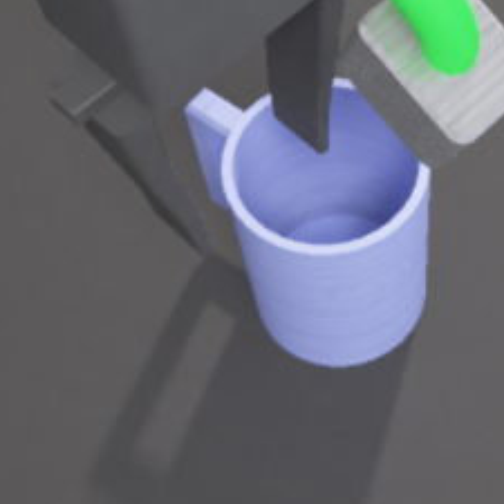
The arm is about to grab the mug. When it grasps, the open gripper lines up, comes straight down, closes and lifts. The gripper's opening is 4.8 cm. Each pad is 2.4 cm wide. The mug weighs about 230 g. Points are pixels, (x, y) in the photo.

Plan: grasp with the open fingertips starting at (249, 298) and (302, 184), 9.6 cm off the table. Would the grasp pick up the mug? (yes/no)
yes
